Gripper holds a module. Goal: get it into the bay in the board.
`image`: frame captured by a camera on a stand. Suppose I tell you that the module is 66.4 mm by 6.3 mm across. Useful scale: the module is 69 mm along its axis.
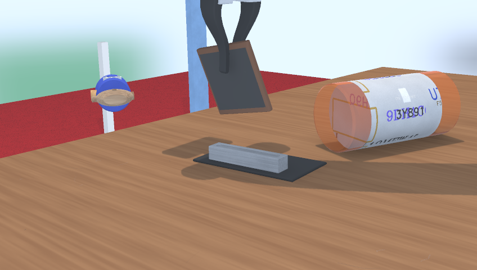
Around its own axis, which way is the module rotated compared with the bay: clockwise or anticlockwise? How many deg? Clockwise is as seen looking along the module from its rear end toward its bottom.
Clockwise, 4°
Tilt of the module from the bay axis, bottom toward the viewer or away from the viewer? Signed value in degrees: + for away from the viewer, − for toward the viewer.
+5
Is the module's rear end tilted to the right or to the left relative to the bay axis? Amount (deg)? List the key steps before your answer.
Bottom at (245, 111)
30 mm back along its center line: (235, 83)
If it were straight, that would be at (244, 81)
The difference has a component of 9.5 px to the left
At about 1.05 px/mm, that's 9.5 / 1.05 = 9.0 mm
Its rear end leans asin(9.0 / 30) = 17° that way, so its bottom points to the right
Final answer: Left, 17°
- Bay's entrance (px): (247, 150)
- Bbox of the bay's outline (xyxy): [216, 144, 279, 156]
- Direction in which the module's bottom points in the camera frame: [0.32, 0.89, 0.32]
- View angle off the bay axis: 74°
